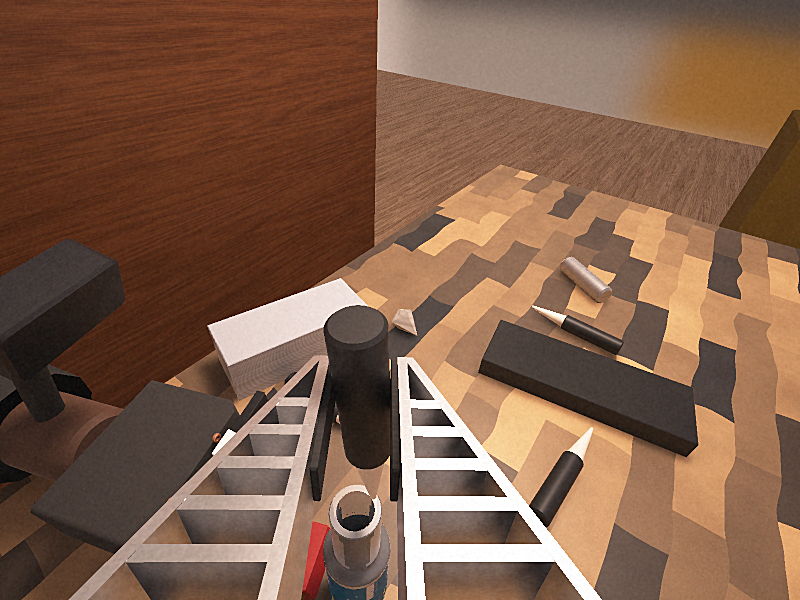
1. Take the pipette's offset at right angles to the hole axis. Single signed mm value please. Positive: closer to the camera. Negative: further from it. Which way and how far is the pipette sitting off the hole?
1.9
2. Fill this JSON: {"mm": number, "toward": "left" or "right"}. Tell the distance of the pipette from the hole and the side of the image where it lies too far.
{"mm": 6.8, "toward": "right"}
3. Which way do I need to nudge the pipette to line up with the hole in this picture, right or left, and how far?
Left, 6.8 mm
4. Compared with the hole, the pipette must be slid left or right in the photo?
Left
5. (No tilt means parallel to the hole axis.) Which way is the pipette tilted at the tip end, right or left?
Right
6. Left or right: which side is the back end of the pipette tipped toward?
Left
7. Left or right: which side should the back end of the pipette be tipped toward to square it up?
Right
